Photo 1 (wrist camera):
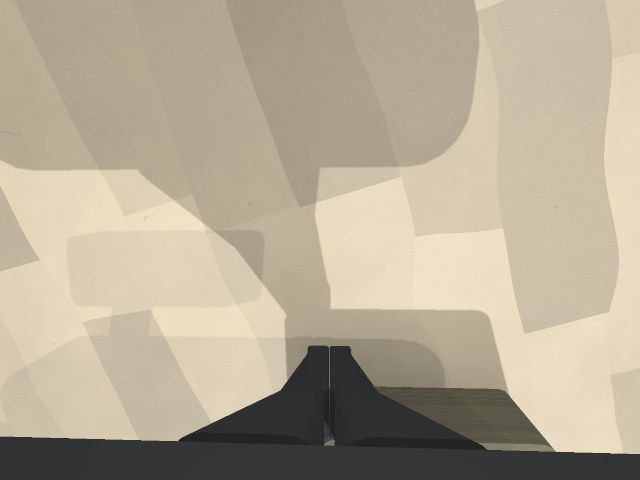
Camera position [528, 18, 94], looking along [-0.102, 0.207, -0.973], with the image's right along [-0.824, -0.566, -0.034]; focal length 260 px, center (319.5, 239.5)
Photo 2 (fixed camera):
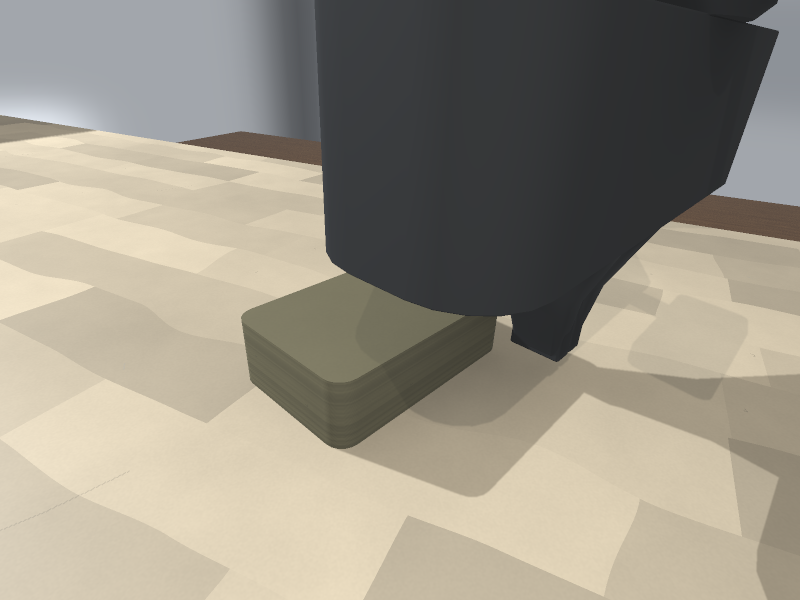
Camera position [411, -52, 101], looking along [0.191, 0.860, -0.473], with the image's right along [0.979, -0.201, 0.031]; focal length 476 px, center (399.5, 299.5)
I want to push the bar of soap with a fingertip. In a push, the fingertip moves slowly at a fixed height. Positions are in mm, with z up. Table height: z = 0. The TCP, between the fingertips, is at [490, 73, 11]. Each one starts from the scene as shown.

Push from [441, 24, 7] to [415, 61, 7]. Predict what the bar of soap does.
It slides, and turns clockwise by about 25° (seen from above).

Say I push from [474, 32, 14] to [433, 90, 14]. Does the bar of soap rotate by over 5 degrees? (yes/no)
no

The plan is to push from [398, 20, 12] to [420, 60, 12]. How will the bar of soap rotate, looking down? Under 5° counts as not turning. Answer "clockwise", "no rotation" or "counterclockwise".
no rotation

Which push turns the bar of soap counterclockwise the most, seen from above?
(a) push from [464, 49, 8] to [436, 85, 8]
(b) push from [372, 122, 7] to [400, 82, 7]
(b)

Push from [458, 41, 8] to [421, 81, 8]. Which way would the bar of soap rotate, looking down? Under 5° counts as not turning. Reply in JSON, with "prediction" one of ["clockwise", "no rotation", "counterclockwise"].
{"prediction": "clockwise"}

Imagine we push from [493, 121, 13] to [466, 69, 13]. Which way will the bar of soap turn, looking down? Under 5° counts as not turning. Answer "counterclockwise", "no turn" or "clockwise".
clockwise
